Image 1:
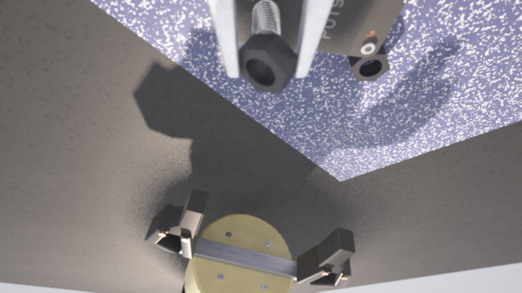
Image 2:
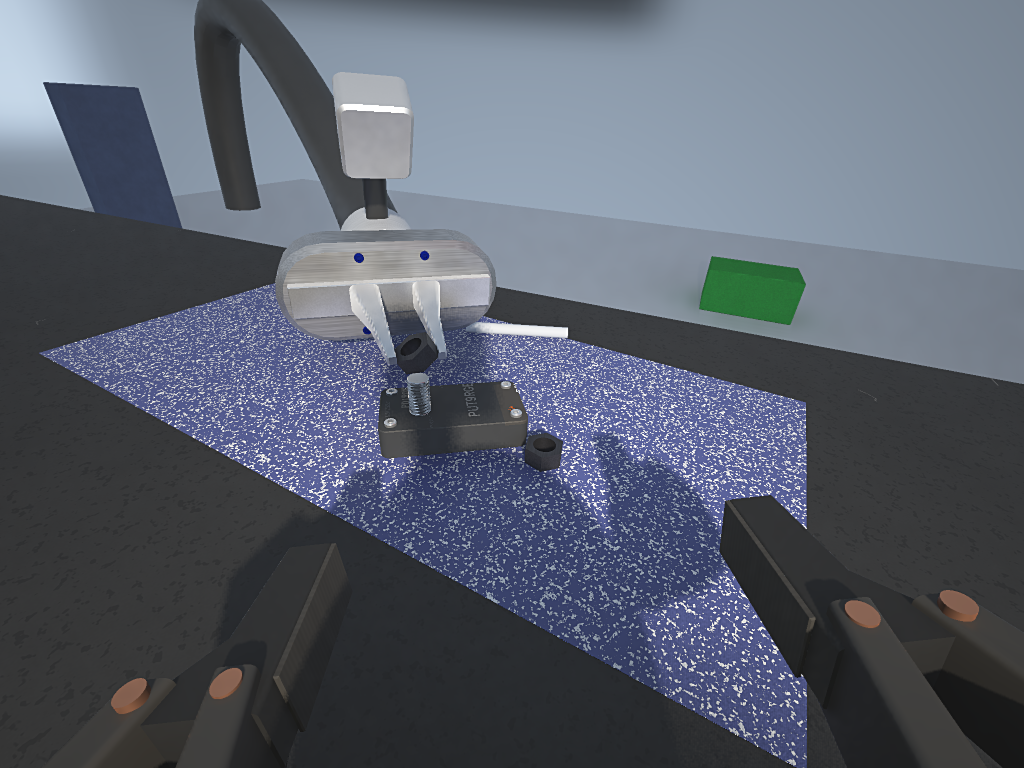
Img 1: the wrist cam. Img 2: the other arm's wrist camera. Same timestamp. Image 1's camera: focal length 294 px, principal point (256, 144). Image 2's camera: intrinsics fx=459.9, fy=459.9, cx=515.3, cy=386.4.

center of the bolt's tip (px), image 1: (266, 41)
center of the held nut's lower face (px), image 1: (274, 55)
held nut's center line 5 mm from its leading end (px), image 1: (266, 65)
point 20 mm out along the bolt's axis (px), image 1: (267, 83)
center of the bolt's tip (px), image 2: (417, 377)
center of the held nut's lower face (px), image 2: (421, 360)
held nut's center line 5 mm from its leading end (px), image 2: (415, 352)
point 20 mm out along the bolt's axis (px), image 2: (415, 336)
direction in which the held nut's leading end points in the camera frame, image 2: [0.41, 0.63, 0.66]
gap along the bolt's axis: 8.2 mm
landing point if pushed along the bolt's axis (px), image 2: (422, 376)
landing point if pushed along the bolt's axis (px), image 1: (273, 39)
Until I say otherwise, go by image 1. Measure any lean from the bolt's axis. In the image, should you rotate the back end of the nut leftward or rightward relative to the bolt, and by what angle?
Rightward, 31°
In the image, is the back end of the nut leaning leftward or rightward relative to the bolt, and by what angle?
Leftward, 31°
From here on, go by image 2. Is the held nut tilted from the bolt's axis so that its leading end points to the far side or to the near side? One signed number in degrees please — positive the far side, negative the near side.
9
